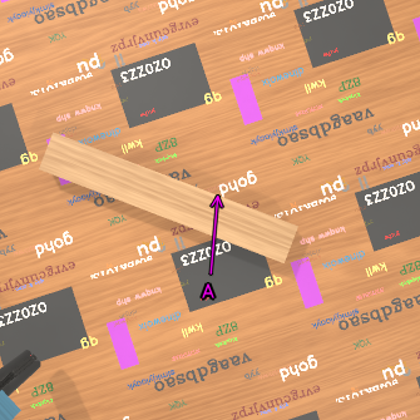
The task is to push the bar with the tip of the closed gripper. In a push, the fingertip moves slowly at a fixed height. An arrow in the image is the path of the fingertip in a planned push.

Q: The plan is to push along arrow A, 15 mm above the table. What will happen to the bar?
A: It slides, and turns counterclockwise by about 20° (seen from above).
